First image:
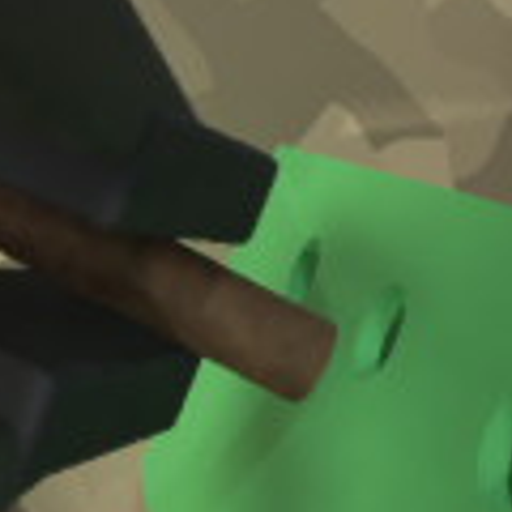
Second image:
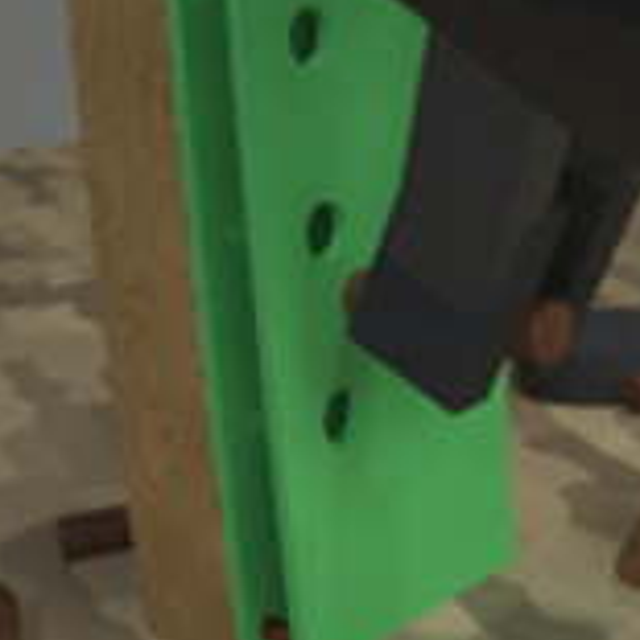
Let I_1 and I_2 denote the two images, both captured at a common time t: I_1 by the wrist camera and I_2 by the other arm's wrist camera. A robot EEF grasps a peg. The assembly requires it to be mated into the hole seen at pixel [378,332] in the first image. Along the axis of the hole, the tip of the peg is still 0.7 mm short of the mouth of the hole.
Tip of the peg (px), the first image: (312, 362)
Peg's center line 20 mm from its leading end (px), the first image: (162, 284)
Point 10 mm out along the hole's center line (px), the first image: (293, 297)
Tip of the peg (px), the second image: (363, 295)
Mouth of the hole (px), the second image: (325, 230)
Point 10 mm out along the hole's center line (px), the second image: (368, 235)
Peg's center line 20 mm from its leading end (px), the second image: (442, 310)
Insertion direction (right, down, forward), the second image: [-0.83, -0.22, 0.51]
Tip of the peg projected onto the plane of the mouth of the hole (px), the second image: (360, 295)
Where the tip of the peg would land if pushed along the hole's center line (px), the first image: (317, 364)
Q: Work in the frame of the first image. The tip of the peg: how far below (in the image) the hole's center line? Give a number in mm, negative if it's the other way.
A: 6
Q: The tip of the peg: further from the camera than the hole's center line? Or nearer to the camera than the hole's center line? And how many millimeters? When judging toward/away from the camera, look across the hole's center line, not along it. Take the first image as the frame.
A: Further, 15 mm
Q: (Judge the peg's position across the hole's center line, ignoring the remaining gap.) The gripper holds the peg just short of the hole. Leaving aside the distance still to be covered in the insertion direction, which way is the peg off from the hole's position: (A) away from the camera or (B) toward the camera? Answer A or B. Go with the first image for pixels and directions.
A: A
